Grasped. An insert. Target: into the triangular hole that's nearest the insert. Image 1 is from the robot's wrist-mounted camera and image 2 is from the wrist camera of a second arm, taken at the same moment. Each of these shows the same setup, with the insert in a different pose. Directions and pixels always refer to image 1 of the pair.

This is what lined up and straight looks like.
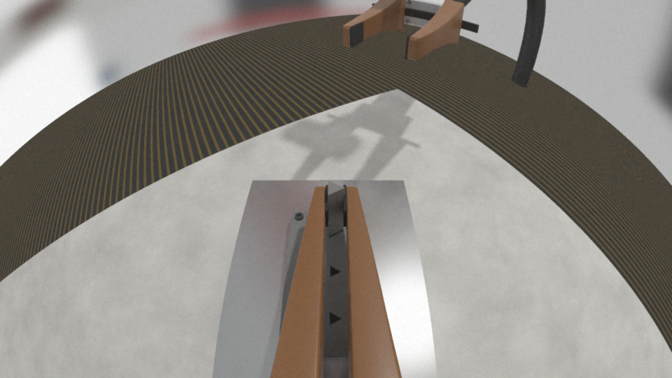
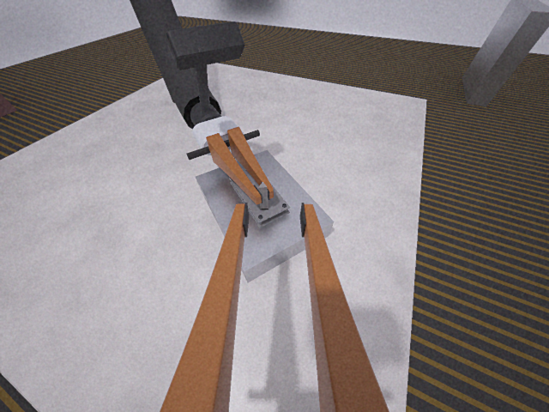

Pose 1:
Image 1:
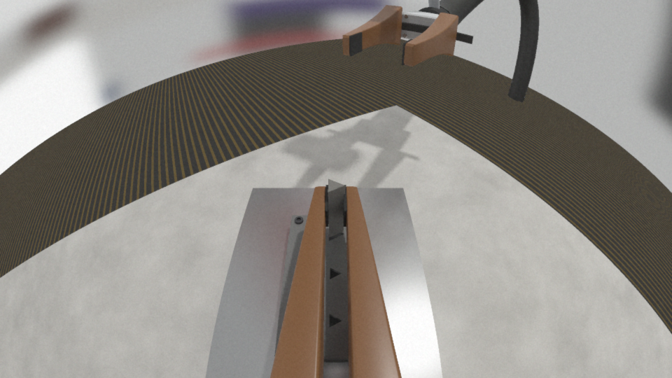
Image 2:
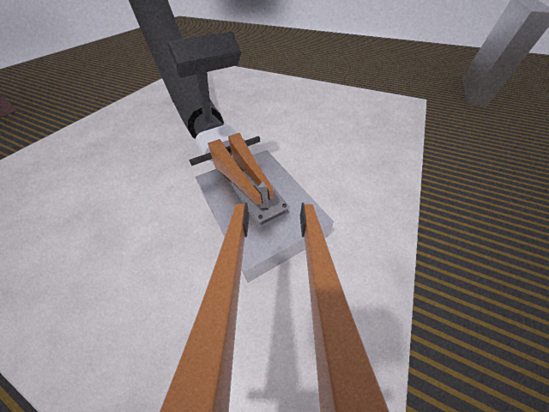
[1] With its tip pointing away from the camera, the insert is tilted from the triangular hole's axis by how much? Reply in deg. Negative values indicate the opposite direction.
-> 0
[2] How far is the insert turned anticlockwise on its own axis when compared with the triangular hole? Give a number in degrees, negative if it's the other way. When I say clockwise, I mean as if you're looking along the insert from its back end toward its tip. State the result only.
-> 0
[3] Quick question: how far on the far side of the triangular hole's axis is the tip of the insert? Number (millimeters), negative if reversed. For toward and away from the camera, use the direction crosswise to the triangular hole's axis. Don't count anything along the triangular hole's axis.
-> 0.0
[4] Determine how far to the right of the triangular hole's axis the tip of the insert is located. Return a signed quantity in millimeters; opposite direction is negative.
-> 0.0
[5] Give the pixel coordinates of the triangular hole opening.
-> (334, 233)
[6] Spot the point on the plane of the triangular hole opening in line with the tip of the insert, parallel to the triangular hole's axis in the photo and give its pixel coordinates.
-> (334, 234)
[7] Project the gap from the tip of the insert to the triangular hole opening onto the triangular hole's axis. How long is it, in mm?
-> 2.7 mm

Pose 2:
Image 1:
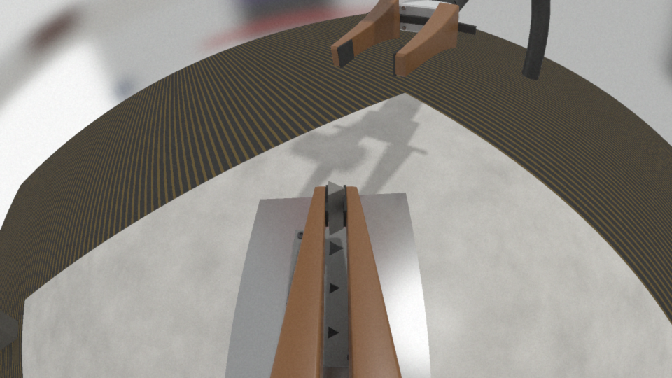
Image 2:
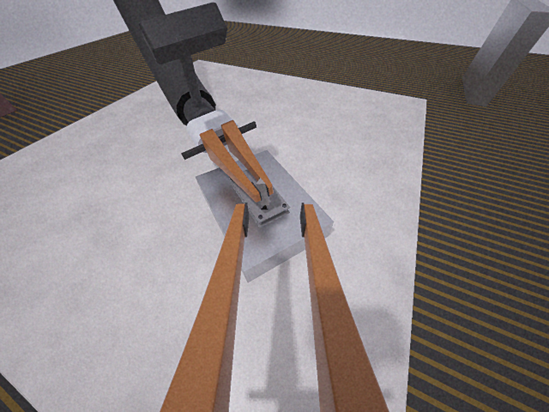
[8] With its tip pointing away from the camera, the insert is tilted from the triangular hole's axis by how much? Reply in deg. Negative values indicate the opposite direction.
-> +1
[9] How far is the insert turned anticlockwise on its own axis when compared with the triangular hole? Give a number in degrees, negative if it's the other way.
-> +1
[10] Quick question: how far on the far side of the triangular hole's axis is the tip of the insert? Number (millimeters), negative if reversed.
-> +5.3
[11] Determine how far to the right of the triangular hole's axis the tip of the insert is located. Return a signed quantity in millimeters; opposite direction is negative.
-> +2.4
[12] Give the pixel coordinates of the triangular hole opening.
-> (334, 248)
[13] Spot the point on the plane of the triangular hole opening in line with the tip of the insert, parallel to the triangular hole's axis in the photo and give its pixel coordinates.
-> (336, 241)
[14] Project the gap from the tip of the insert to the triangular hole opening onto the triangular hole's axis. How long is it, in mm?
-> 15.5 mm

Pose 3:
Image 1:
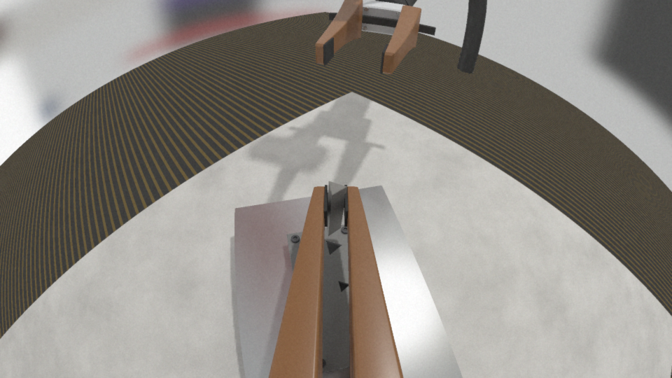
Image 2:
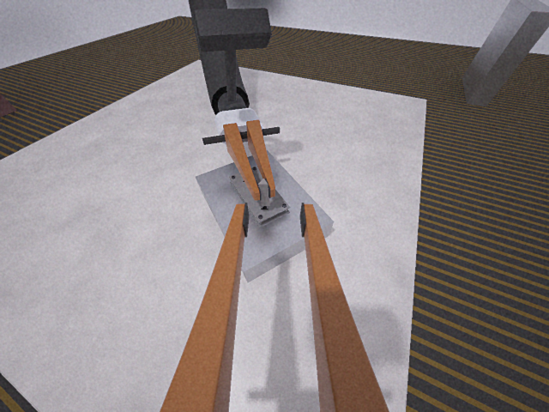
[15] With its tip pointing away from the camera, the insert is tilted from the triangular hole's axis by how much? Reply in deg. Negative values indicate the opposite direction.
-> 0
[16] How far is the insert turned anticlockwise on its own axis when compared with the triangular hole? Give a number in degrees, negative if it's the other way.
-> -4
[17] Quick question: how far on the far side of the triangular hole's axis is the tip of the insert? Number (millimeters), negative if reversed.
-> +5.4
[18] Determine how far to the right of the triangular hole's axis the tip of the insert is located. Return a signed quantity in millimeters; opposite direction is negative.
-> -1.2
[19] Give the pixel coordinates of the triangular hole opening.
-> (332, 246)
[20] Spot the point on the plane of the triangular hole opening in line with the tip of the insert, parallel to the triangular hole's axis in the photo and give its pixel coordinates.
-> (331, 239)
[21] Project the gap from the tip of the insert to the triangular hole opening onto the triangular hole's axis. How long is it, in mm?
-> 13.1 mm

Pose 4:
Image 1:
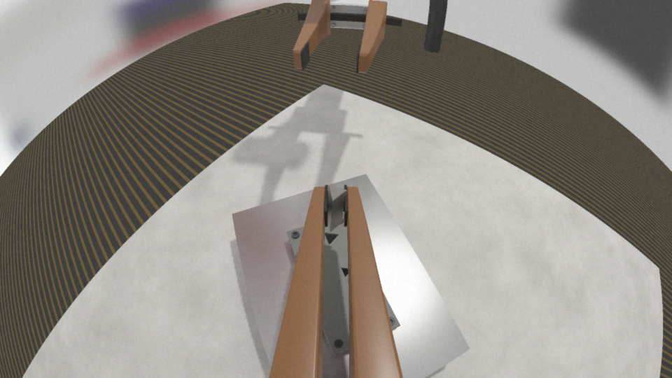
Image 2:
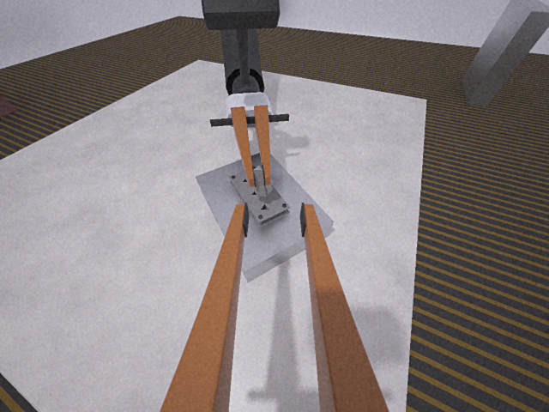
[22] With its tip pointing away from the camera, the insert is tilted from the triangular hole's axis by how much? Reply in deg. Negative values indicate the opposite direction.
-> +6
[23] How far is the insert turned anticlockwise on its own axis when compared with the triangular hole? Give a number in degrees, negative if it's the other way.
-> -9
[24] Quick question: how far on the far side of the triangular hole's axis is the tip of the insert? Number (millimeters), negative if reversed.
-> -2.9
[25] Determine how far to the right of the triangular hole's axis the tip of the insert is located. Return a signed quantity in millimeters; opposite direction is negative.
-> +1.4
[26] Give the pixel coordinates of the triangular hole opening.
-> (330, 237)
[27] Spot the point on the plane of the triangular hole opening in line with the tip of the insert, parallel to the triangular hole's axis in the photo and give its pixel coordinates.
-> (332, 240)
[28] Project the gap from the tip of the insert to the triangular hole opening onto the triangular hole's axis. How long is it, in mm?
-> 22.2 mm
